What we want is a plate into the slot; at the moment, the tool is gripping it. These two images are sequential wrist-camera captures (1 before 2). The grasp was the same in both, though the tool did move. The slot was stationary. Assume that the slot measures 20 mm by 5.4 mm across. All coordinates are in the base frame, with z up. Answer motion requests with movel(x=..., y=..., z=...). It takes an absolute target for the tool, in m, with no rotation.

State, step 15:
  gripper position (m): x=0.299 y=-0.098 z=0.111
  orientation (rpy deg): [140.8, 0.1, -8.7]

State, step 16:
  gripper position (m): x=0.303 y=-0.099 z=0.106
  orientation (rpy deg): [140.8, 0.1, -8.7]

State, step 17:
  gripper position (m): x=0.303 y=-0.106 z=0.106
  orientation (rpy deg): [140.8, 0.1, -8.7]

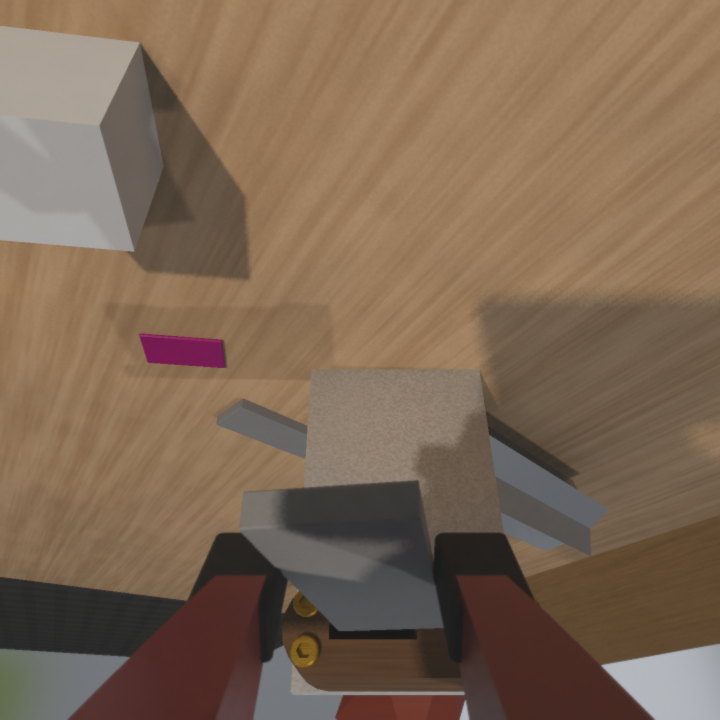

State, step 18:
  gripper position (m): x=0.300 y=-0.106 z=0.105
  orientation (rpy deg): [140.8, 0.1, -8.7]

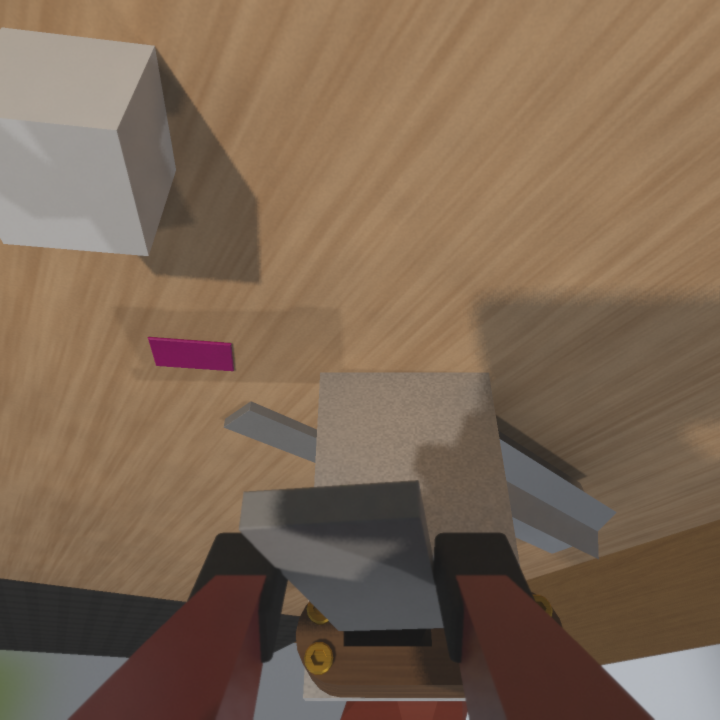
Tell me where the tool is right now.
x=0.300 y=-0.106 z=0.105
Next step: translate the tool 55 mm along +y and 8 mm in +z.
movel(x=0.300, y=-0.051, z=0.113)
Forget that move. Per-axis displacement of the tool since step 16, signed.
x=-0.003 y=-0.007 z=-0.001
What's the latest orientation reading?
[140.8, 0.1, -8.7]
